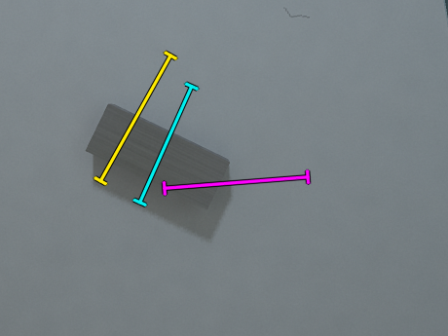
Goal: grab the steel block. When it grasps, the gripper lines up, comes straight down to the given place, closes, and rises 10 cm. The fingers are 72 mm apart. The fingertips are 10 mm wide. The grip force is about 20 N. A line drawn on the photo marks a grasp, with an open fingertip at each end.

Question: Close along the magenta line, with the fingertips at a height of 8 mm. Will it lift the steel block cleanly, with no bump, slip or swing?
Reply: No
